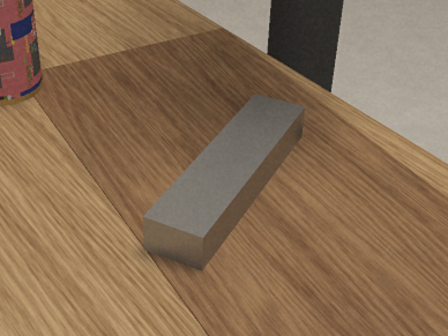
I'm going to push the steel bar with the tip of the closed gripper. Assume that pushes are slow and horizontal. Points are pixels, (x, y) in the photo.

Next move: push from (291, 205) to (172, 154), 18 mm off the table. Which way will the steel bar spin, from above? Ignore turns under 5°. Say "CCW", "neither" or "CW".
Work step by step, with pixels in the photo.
In the photo, it goes mostly left.
The center of mass is at (231, 171). Projected to the push's height, it's at (232, 166).
The push's line passes below the center of mass.
Pushing left, below the center of mass, turns it clockwise.
Answer: CW
